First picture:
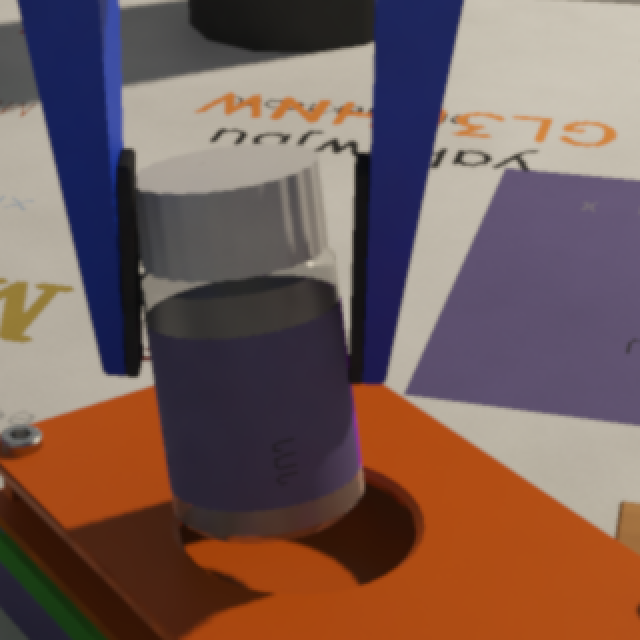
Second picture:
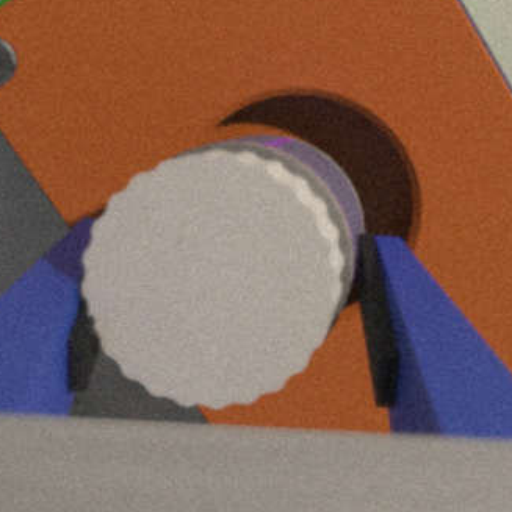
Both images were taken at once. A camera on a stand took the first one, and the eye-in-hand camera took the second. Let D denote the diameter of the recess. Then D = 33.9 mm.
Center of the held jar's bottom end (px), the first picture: [270, 508]
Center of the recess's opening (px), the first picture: [297, 520]
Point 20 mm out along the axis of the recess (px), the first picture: [297, 398]
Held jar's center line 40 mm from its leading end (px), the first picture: [233, 238]
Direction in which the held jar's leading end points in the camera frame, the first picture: [0.15, 0.95, 0.28]
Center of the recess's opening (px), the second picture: [296, 212]
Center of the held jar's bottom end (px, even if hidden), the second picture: [269, 229]
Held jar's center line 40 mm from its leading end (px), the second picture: [223, 269]
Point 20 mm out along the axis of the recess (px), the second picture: [298, 251]
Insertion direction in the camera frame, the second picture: [-0.01, -0.27, 0.96]
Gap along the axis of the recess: 3.3 mm
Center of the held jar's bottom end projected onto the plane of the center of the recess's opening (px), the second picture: [269, 223]
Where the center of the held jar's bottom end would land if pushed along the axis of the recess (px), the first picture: [270, 527]

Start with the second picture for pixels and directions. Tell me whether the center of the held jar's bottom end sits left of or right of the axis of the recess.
Left

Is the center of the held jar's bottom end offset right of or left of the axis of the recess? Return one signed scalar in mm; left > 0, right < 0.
3.9

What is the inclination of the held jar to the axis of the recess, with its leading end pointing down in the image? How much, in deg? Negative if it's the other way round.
9

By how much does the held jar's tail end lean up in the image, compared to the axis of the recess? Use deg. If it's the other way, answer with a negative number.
9

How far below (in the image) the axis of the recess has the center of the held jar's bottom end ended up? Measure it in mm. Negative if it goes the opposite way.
1.7

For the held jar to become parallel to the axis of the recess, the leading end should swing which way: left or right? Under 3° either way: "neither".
Left

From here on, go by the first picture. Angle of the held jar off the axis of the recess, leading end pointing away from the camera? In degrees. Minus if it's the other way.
-9
